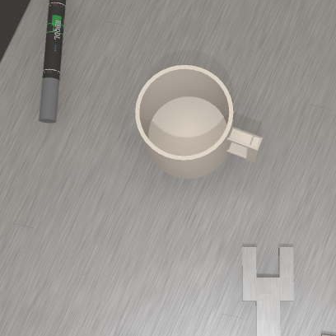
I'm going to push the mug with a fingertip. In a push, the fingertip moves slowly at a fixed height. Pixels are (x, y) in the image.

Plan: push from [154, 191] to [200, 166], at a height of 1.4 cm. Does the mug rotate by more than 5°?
Yes.
